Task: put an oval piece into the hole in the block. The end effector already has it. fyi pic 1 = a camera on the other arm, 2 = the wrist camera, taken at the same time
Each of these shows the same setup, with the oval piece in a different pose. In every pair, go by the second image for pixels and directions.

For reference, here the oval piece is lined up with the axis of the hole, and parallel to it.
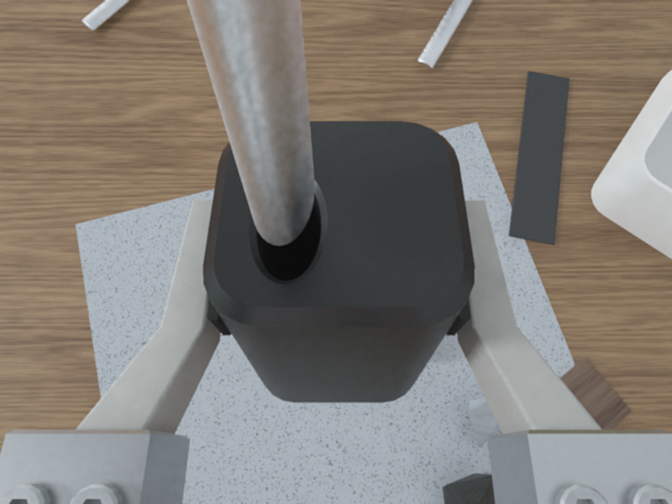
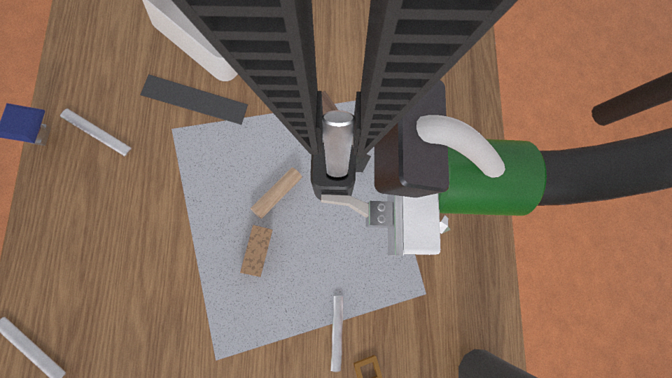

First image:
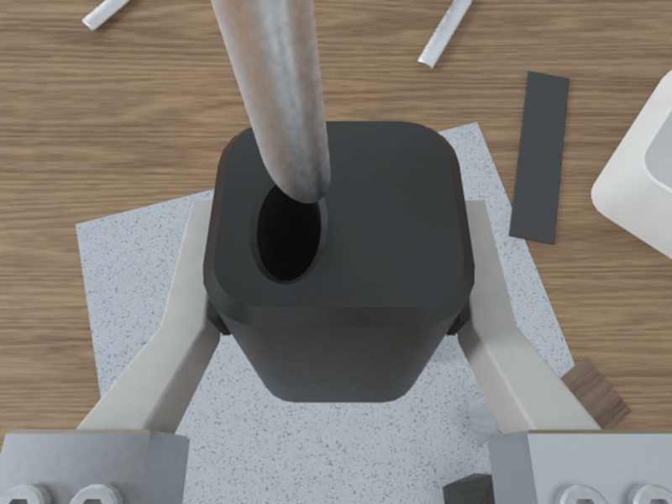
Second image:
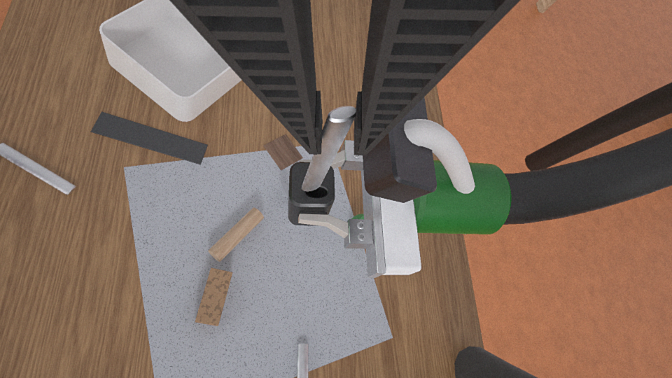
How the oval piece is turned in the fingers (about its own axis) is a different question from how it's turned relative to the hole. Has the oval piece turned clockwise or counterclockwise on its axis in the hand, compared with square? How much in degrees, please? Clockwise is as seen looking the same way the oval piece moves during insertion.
Counterclockwise, 25°

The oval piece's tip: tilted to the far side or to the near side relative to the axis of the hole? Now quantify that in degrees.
Far side, 2°

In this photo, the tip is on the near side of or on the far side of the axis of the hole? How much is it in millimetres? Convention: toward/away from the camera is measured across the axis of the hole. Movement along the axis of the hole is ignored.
0 mm

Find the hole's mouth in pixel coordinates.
(316, 191)

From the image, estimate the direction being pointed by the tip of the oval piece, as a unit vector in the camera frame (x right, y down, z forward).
[-0.19, 0.32, 0.93]
